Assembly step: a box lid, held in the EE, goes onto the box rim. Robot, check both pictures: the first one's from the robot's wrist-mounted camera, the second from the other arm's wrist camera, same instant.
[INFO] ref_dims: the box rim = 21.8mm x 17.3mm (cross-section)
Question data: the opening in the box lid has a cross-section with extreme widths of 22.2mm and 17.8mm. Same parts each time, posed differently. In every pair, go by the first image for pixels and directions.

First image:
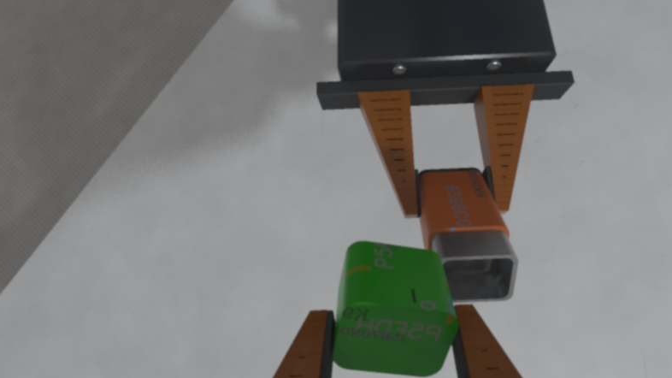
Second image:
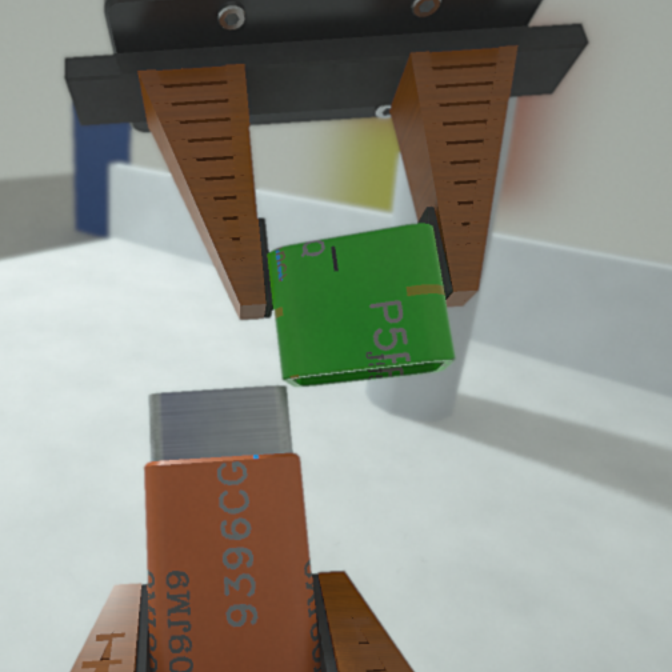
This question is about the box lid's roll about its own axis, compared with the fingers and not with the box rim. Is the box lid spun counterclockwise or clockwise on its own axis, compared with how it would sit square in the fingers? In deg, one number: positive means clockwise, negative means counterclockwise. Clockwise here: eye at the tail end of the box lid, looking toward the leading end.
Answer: 14
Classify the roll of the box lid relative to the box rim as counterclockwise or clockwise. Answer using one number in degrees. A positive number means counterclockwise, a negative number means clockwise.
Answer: -14
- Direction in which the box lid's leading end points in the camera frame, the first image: [-0.04, -0.41, 0.91]

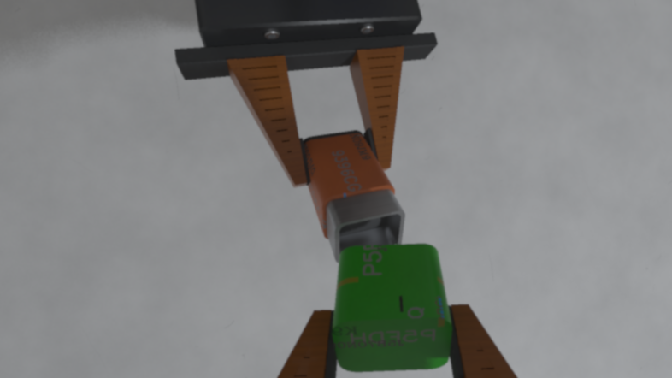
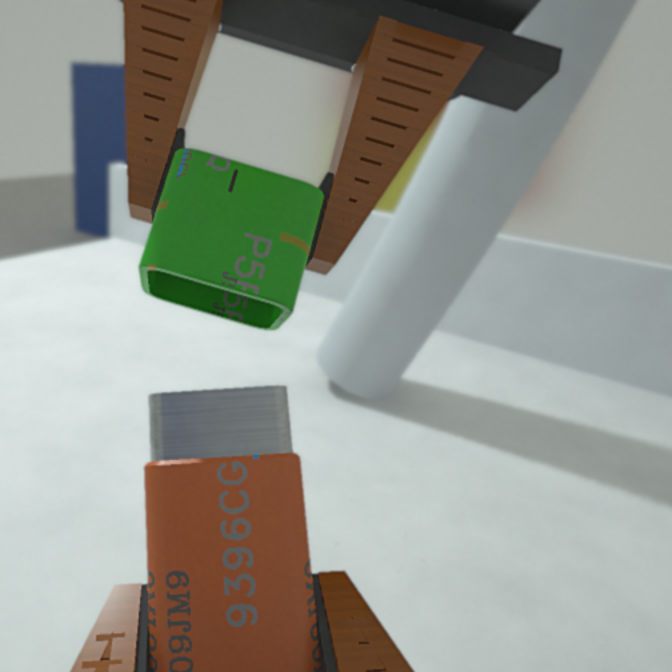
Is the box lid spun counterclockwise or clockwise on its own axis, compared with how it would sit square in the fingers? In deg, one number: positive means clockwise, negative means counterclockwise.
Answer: 0
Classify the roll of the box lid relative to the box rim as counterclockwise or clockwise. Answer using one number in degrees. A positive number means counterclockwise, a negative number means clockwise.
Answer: 6
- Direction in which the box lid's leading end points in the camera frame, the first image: [-0.02, -0.55, 0.83]

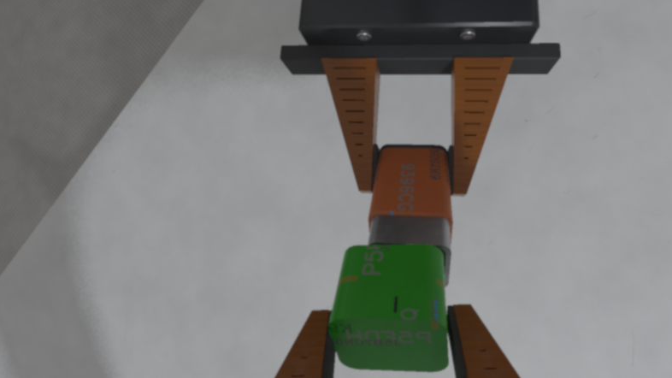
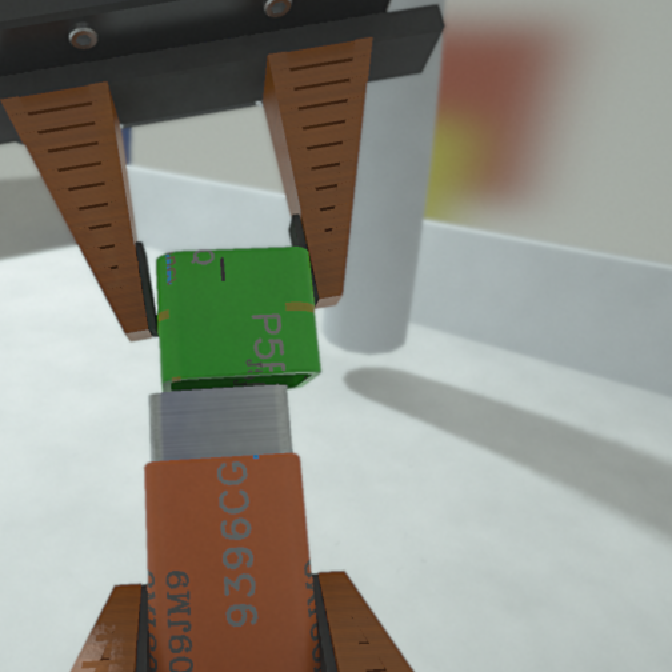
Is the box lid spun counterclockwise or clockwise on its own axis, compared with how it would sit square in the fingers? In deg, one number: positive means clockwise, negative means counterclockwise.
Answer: -5
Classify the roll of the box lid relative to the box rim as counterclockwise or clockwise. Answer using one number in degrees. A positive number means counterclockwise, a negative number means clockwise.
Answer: 5
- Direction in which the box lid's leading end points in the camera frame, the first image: [0.09, -0.56, 0.82]
